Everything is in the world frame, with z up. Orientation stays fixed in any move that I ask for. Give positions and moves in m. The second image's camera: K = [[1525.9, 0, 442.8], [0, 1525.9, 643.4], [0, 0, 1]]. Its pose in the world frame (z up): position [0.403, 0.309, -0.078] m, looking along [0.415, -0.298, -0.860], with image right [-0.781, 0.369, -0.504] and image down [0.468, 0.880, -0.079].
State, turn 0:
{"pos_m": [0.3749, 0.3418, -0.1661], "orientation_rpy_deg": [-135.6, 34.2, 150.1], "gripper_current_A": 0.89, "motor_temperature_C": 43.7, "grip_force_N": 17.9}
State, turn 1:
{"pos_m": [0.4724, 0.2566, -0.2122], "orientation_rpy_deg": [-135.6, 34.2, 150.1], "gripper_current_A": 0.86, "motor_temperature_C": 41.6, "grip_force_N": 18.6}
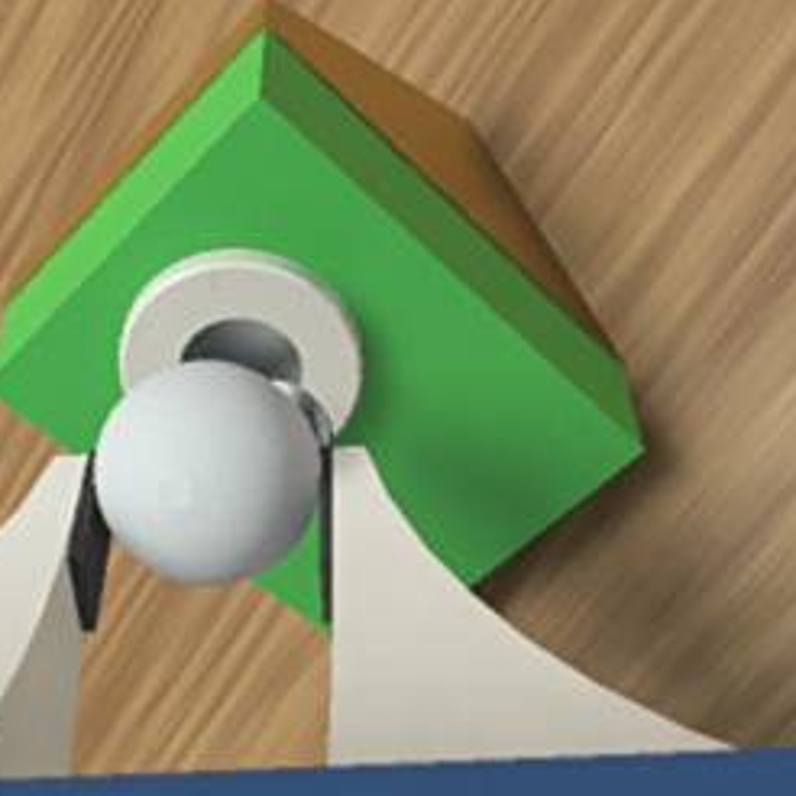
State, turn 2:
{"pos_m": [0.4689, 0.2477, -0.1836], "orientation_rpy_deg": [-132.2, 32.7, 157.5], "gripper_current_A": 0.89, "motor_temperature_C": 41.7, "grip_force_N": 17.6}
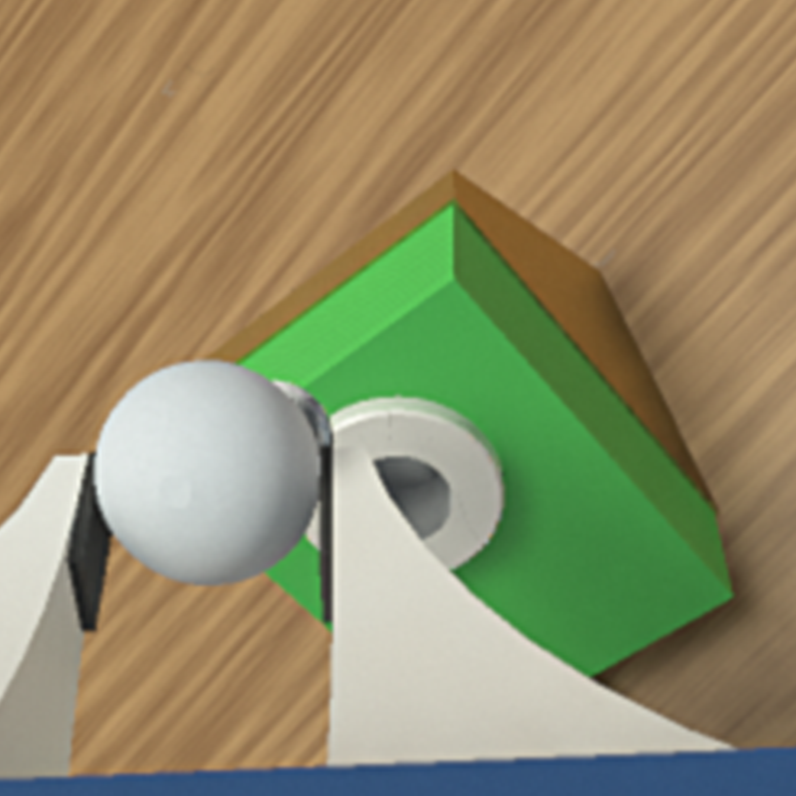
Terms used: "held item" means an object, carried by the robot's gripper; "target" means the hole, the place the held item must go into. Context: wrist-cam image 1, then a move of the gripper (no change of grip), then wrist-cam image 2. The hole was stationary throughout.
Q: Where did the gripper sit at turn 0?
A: [0.3749, 0.3418, -0.1661]

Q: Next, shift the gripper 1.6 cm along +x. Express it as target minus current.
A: [0.0160, 0.0000, 0.0000]
